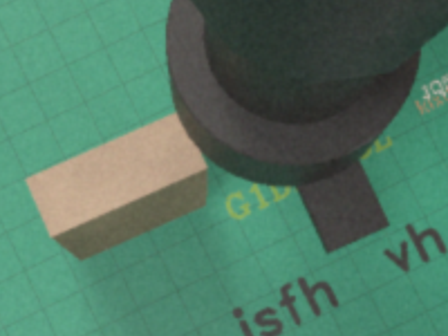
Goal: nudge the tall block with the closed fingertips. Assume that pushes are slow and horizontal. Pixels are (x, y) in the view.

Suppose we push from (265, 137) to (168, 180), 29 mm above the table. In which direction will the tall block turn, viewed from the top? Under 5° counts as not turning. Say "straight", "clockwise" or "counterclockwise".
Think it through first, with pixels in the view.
In the view, it goes mostly left.
The center of mass is at (125, 193). Projected to the push's height, it's at (128, 198).
The push's line passes through the center of mass.
Pushing left, through the center of mass, slides it with almost no turn.
Answer: straight
